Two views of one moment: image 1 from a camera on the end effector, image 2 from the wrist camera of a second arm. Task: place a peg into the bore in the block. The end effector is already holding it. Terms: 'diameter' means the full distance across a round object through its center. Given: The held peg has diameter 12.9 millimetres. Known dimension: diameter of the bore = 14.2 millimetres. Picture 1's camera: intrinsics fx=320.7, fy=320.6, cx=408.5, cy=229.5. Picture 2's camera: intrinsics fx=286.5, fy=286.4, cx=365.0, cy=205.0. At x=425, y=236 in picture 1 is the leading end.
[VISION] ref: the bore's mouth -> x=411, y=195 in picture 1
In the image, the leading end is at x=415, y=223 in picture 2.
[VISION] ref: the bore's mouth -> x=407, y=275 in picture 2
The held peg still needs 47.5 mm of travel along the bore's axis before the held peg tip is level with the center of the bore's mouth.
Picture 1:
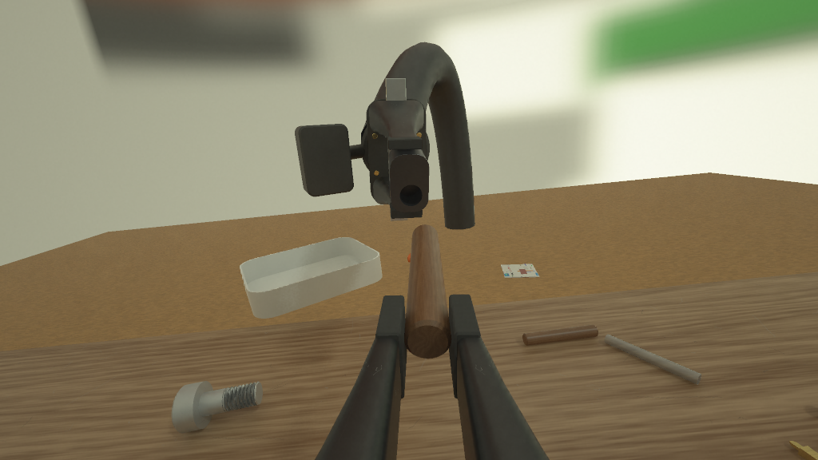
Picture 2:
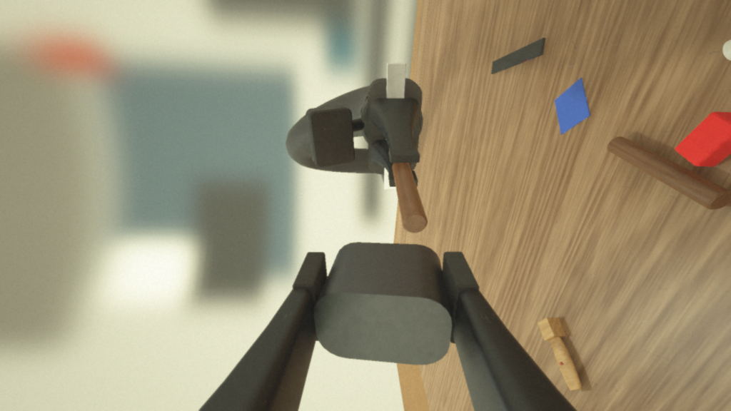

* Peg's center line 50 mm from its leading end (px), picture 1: x=426, y=287
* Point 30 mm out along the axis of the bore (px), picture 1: x=416, y=214
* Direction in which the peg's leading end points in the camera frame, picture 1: [0.04, -0.34, 0.94]
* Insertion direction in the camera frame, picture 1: [-0.09, -0.45, 0.89]
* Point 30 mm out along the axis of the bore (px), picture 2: x=407, y=235
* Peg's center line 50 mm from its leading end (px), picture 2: x=404, y=182
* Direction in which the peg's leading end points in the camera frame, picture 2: [-0.01, 0.49, -0.87]
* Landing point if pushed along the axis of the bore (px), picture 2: x=418, y=281
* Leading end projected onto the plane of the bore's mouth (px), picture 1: x=415, y=201
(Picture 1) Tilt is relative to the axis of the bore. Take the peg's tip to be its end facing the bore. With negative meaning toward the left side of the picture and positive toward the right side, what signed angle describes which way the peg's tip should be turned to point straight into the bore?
-5°
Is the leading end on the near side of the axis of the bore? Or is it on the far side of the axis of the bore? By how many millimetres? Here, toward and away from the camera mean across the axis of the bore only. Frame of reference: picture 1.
Far side, 4.5 mm
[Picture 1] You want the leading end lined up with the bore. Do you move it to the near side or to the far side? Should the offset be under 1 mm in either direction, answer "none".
Near side
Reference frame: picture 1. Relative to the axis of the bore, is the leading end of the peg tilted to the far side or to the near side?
Far side
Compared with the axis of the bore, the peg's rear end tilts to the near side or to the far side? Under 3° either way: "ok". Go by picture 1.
Near side
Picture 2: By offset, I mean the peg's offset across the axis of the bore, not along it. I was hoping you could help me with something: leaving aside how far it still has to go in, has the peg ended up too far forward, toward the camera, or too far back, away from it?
back
